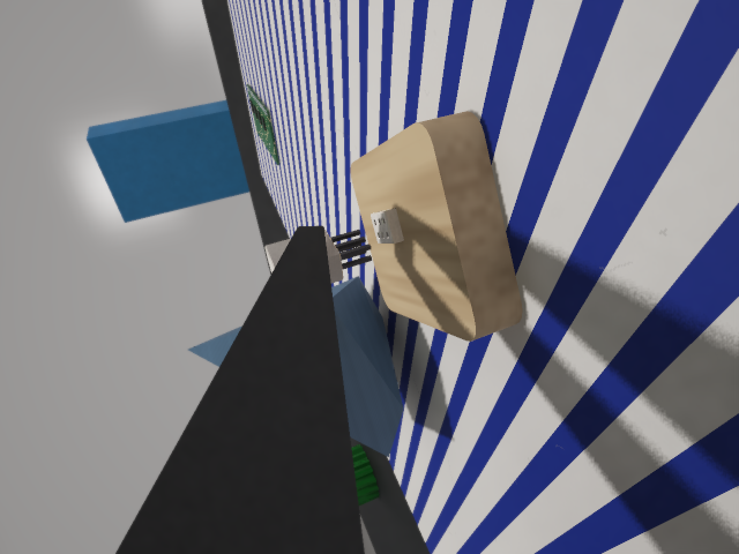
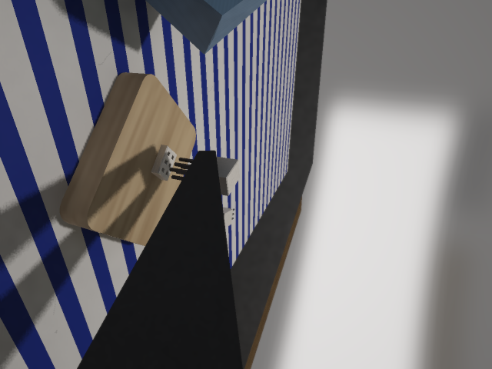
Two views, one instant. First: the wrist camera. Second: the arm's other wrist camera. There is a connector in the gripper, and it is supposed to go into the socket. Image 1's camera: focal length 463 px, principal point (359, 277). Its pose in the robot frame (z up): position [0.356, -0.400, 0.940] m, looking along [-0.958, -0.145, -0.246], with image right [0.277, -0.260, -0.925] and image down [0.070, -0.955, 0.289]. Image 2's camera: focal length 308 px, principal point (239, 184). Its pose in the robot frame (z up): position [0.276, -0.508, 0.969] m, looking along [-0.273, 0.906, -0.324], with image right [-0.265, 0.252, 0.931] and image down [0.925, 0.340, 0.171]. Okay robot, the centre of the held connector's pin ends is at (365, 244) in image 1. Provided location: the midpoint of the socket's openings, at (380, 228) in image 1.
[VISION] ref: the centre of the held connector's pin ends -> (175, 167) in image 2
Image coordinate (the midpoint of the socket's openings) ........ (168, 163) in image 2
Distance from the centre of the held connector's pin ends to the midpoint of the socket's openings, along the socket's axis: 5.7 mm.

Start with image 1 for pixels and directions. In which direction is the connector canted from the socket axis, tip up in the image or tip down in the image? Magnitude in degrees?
0 degrees
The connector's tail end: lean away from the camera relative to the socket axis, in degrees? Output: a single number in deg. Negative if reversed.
0
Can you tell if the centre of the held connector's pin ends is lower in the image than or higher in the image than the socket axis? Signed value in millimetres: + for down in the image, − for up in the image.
3
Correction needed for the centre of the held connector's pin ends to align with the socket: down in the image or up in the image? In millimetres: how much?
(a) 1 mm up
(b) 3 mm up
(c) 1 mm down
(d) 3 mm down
b
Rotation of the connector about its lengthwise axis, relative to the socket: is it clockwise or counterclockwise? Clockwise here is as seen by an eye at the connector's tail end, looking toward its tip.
clockwise
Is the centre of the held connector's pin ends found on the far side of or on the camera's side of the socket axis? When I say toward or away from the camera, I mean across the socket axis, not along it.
camera's side
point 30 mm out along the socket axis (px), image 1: (267, 261)
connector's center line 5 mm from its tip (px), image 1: (346, 250)
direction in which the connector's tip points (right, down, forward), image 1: [0.93, -0.29, 0.24]
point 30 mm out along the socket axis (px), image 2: (238, 175)
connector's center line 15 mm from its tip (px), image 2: (211, 173)
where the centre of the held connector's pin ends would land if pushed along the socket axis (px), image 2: (163, 165)
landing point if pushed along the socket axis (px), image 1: (386, 238)
